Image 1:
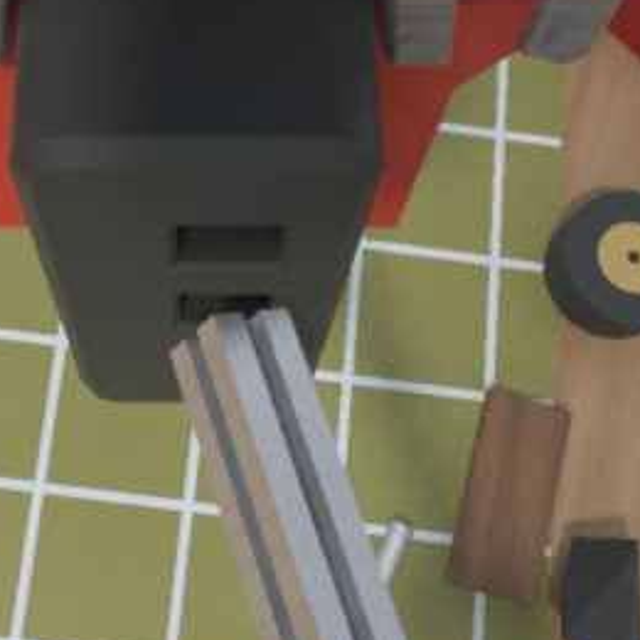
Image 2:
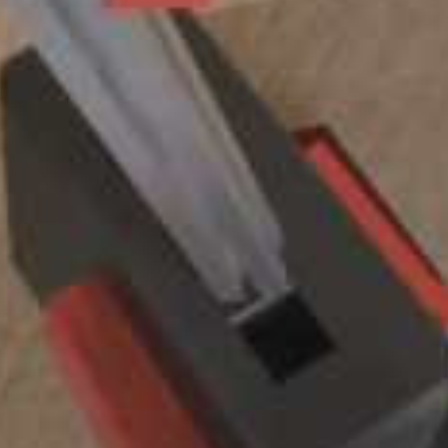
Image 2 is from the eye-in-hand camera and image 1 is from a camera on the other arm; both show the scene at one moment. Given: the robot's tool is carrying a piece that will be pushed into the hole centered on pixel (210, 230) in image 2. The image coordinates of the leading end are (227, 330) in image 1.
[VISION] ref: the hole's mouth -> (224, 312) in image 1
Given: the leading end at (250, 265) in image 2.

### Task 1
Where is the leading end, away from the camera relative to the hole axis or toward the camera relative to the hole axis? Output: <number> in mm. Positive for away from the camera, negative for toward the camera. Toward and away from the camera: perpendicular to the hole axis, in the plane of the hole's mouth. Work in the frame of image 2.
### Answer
-7
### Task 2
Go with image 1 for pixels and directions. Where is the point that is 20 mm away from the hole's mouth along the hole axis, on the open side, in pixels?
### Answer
(226, 475)
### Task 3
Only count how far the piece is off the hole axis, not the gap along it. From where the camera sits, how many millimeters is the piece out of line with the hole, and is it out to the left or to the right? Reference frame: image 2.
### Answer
7 mm, to the right
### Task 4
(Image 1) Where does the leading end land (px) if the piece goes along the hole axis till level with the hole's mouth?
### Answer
(227, 282)
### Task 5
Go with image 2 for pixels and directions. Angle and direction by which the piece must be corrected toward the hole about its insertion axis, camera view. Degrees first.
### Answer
30° counterclockwise
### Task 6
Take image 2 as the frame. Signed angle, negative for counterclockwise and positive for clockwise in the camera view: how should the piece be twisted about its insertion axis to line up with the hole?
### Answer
-30°
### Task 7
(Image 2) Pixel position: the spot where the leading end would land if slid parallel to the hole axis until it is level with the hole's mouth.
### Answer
(247, 281)
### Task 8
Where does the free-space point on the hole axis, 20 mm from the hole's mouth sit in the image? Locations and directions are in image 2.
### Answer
(219, 169)
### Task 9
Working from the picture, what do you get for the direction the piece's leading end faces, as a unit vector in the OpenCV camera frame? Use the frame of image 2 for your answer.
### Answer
[0.25, 0.35, 0.90]
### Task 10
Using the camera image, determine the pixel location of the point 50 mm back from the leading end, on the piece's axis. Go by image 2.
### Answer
(186, 161)
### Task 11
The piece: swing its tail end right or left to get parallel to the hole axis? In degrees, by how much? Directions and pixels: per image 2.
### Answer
Right, 12°
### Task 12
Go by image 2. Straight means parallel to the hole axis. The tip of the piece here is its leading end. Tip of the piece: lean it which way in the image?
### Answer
Left
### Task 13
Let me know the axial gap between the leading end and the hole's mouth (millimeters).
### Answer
6 mm
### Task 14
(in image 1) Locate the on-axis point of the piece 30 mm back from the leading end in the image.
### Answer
(316, 595)
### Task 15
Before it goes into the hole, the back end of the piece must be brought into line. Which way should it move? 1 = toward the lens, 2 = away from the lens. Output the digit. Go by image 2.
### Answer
2
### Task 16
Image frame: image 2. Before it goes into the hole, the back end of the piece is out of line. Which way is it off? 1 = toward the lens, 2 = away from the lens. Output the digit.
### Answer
1
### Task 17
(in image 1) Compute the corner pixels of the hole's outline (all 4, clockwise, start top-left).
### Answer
(178, 296), (272, 296), (267, 326), (179, 326)
